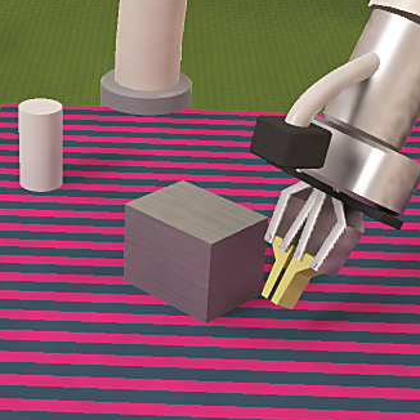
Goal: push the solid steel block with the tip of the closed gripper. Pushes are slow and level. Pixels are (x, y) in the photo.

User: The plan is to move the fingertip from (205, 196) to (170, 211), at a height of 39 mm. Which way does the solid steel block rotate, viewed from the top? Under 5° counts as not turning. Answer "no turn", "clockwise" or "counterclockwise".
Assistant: counterclockwise
